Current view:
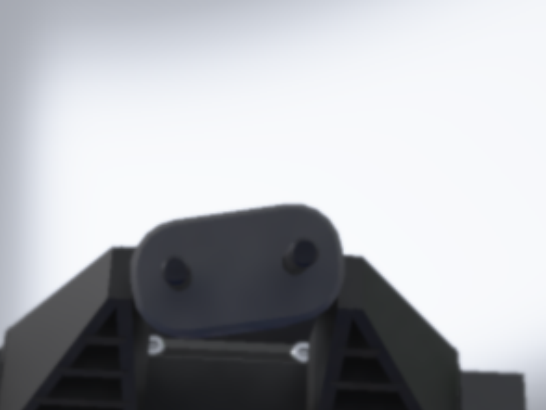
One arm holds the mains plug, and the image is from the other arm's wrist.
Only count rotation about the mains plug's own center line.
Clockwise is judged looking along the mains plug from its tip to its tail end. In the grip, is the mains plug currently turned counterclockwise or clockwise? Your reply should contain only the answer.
counterclockwise
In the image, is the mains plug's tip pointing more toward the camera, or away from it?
toward
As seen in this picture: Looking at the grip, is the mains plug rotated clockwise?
no
